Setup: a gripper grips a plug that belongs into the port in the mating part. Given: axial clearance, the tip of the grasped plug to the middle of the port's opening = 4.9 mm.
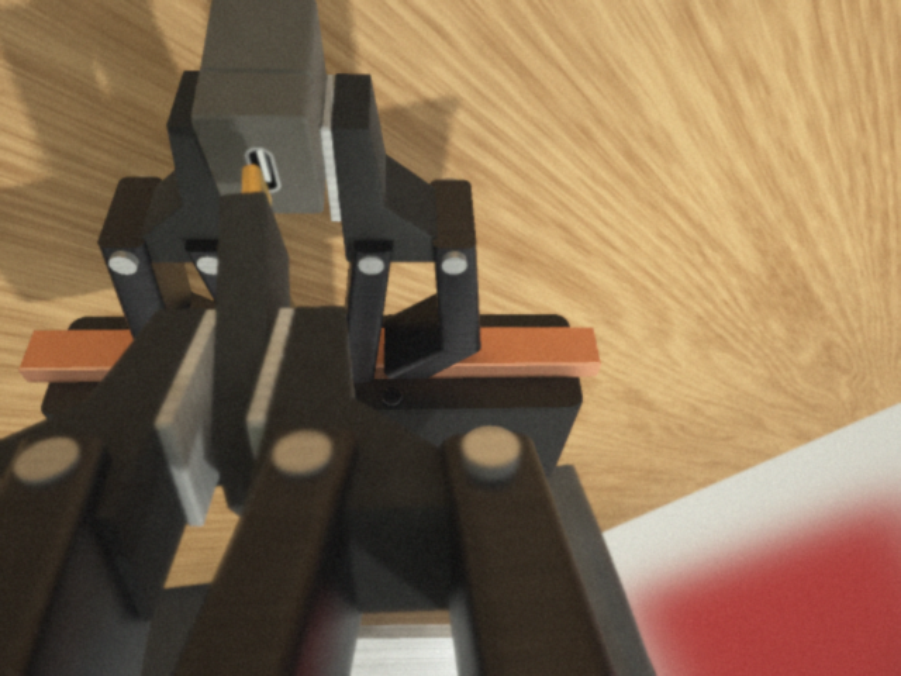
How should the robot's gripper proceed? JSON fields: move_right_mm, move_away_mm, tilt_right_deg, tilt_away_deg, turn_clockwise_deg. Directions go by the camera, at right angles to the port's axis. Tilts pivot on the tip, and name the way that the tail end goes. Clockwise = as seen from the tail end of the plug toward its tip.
{"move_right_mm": 0.6, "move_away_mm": 3.2, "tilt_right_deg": -5, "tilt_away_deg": 1, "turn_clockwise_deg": 2}
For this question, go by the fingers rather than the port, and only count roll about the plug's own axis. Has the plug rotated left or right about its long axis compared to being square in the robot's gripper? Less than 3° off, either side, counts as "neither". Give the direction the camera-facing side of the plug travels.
neither
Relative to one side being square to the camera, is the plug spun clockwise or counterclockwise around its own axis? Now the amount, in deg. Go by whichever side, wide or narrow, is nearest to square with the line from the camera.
counterclockwise, 13°
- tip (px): (257, 183)
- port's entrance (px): (263, 170)
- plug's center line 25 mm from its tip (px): (256, 349)
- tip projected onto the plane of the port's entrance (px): (260, 155)
